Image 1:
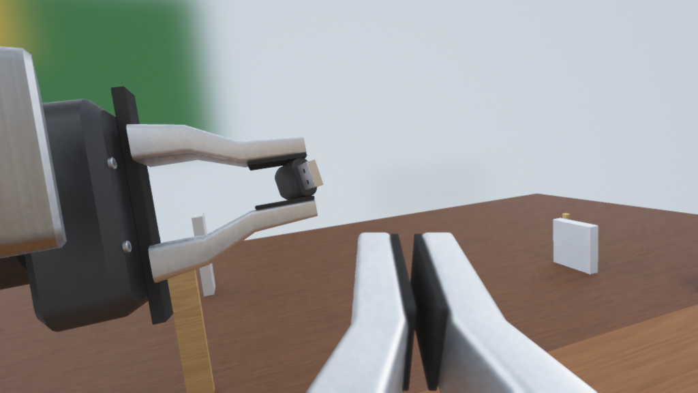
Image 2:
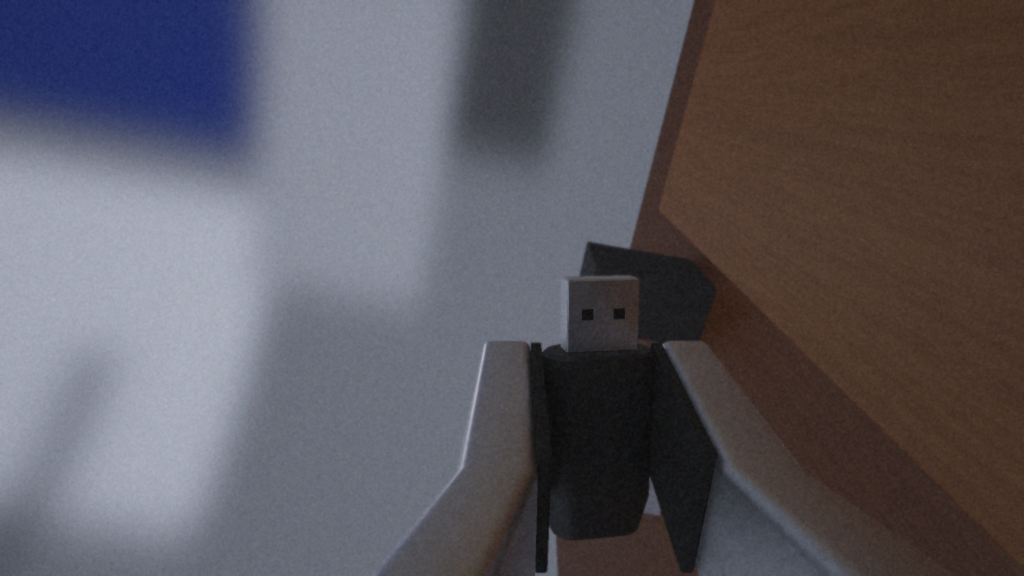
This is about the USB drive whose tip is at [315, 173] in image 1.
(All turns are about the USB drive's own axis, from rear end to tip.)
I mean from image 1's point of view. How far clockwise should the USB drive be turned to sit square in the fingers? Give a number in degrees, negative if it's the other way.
+9
